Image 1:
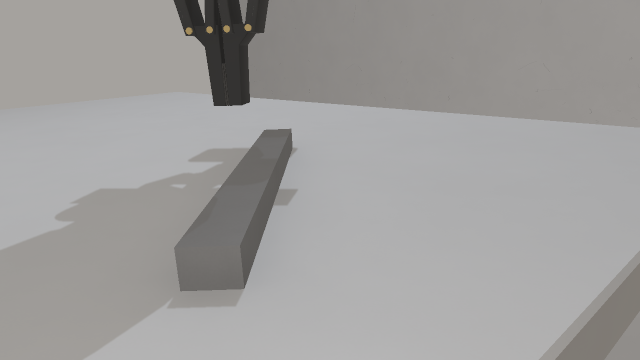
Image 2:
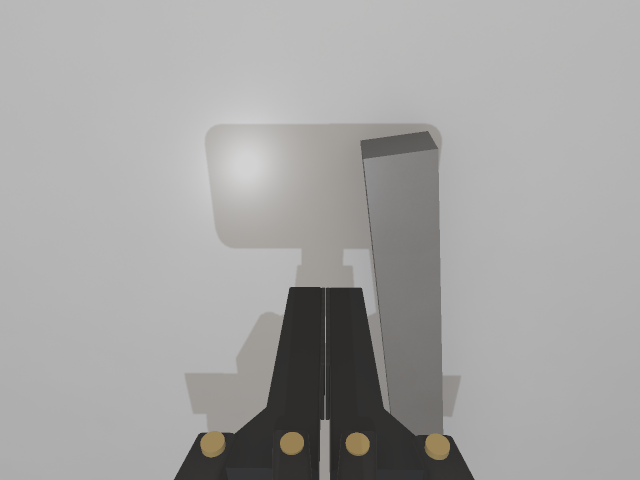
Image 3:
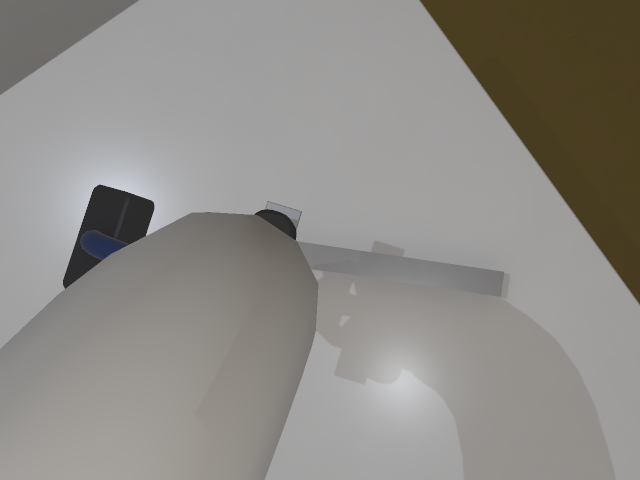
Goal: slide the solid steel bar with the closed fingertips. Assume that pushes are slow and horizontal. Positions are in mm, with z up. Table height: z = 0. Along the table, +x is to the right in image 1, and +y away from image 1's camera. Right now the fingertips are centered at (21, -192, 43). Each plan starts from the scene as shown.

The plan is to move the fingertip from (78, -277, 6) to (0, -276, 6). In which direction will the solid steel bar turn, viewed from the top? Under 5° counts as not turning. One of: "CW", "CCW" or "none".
CW

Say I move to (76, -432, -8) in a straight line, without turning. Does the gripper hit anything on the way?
Yes.

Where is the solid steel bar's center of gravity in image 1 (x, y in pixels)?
(258, 176)

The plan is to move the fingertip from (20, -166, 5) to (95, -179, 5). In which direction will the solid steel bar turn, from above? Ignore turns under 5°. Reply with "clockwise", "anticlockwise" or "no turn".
clockwise

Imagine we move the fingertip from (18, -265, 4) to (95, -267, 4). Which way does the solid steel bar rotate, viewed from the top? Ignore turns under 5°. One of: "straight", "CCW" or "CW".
CW

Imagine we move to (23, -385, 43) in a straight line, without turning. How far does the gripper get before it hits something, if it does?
All the way

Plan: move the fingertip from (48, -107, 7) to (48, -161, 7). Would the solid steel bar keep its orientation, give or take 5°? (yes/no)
yes

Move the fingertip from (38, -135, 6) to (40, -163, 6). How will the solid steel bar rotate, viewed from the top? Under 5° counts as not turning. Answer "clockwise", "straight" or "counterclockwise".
straight

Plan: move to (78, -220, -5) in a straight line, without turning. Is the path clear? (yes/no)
no

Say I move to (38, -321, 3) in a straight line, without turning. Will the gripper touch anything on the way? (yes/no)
yes
